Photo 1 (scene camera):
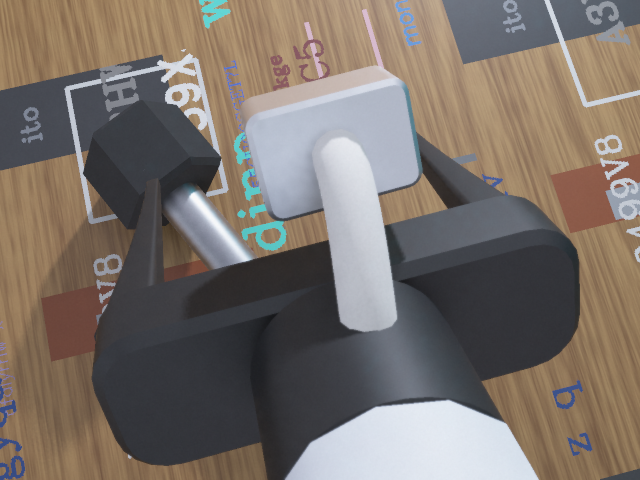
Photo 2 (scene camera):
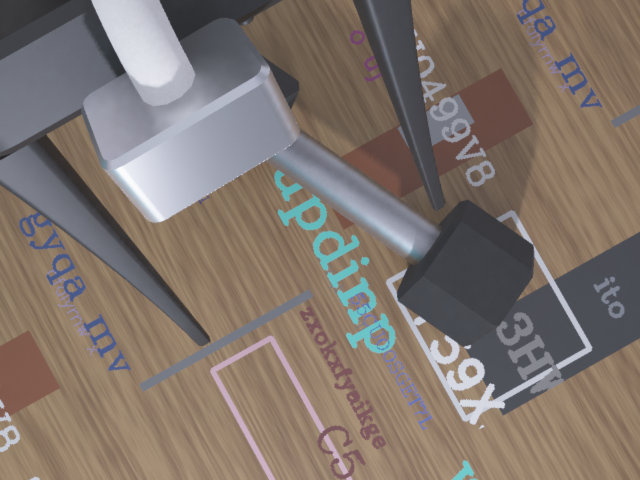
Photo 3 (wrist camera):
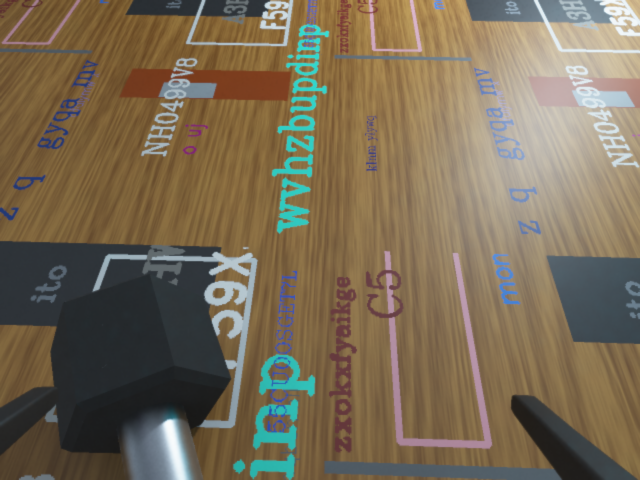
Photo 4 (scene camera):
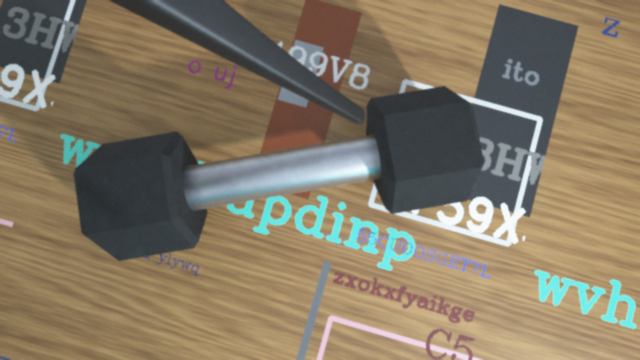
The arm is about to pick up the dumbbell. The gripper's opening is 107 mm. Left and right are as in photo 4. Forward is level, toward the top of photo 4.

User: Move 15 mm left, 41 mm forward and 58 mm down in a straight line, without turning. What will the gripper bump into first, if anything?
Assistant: Nothing
